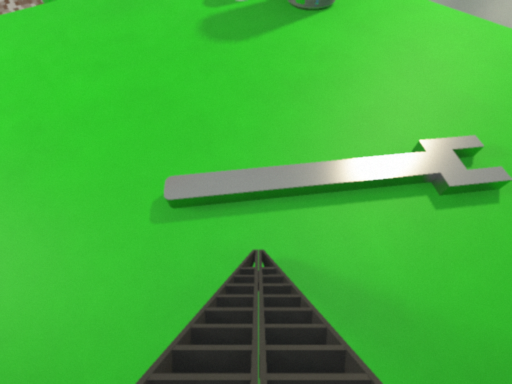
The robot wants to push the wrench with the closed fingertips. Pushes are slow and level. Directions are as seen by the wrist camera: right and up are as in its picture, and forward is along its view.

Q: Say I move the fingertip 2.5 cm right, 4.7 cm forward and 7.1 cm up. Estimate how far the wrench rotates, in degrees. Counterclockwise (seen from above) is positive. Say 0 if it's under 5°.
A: -22
